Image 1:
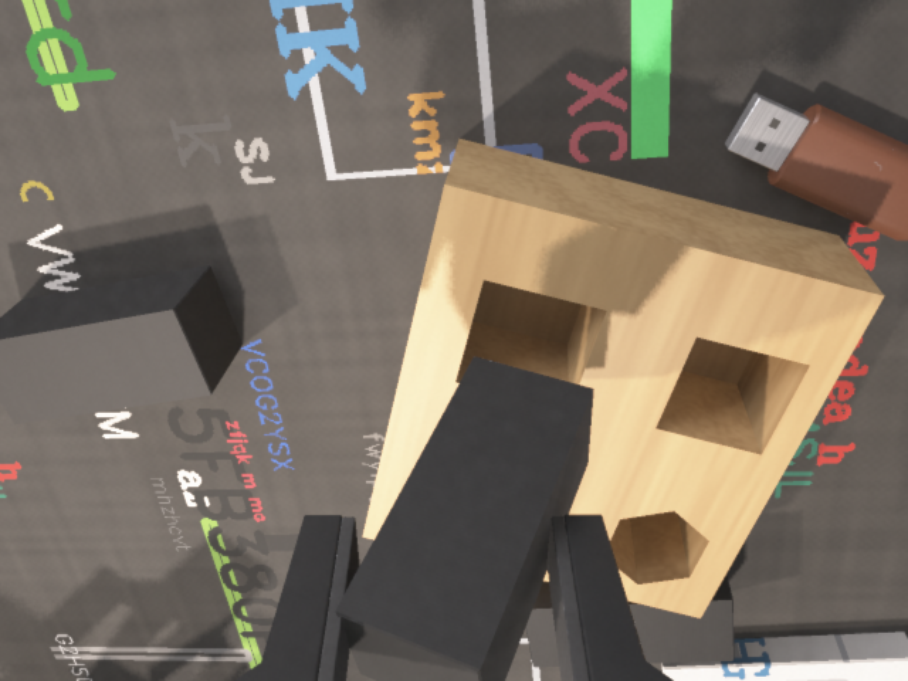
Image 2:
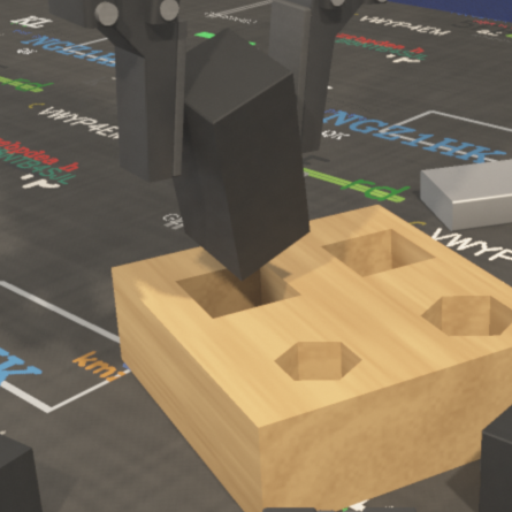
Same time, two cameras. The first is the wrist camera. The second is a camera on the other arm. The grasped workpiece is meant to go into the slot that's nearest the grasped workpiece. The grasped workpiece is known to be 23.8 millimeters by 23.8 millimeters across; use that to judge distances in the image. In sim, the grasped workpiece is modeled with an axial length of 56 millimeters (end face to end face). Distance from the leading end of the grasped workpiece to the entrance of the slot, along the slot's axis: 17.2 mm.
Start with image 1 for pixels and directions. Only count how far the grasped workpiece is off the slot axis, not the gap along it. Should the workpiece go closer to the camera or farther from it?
Closer
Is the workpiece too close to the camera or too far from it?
Too far
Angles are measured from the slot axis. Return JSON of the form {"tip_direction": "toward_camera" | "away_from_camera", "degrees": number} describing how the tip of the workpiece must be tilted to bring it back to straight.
{"tip_direction": "away_from_camera", "degrees": 17}
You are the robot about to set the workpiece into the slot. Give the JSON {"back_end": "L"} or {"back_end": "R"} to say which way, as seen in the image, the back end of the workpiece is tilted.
{"back_end": "L"}
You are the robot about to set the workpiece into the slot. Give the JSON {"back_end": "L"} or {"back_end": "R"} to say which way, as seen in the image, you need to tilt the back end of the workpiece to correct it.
{"back_end": "R"}
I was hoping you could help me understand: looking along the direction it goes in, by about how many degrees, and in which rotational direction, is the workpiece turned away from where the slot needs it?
13° counterclockwise
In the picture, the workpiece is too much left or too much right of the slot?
Too much right
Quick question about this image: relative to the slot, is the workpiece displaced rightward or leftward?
It's displaced rightward.
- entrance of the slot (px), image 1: (528, 347)
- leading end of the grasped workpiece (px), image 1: (533, 410)
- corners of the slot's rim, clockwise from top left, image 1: (483, 279), (606, 310), (569, 410), (455, 382)
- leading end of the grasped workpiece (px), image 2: (247, 233)
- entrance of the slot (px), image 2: (237, 288)
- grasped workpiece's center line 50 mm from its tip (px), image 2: (223, 91)
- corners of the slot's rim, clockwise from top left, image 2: (174, 281), (259, 260), (301, 295), (212, 318)
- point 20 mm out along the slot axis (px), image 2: (233, 220)
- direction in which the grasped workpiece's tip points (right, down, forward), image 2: [0.05, 0.64, 0.76]
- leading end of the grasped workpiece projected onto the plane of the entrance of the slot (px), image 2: (251, 290)
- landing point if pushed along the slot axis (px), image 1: (534, 364)
